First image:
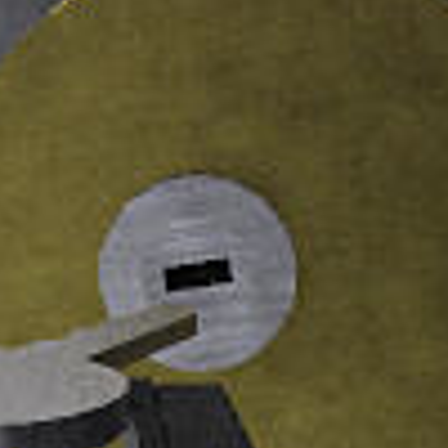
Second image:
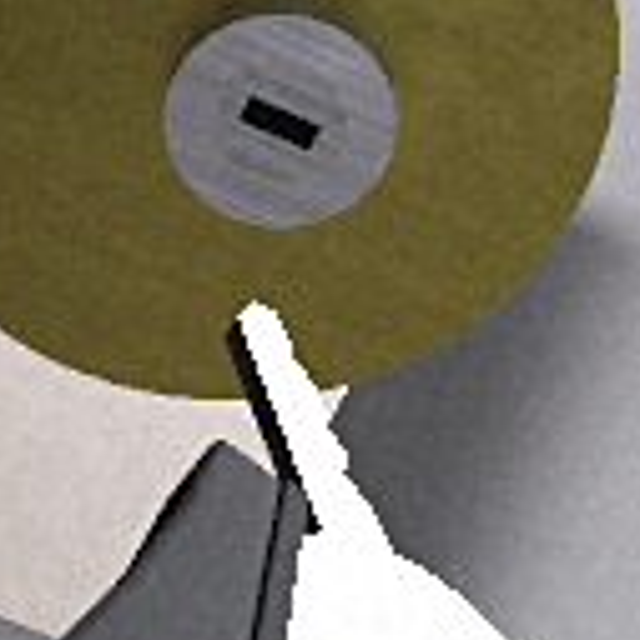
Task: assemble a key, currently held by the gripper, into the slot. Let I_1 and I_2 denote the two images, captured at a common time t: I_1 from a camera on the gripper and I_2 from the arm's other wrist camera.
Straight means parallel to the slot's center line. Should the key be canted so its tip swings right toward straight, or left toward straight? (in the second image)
Right

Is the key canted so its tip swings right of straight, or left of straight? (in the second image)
Left

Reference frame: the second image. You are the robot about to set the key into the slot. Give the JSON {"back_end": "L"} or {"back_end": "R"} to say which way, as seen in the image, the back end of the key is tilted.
{"back_end": "R"}

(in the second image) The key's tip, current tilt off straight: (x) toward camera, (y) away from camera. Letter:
x

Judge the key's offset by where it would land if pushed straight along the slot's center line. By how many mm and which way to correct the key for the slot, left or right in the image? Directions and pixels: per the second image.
1.0 mm right

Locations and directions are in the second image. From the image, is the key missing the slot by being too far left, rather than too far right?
Yes

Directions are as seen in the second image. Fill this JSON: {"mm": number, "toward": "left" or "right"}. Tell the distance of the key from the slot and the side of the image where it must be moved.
{"mm": 1.0, "toward": "right"}

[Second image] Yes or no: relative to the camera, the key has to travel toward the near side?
Yes

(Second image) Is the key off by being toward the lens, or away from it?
Away from the lens, 2.7 mm.

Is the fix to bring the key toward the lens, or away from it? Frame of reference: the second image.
Toward the lens, 2.7 mm.

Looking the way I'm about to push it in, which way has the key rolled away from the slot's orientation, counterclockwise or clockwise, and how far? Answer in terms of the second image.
Clockwise, 11°.

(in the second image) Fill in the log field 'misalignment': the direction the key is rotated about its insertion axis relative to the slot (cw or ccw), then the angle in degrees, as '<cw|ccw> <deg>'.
cw 11

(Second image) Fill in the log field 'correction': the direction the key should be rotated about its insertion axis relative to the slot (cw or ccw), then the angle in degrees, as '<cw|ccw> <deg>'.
ccw 11
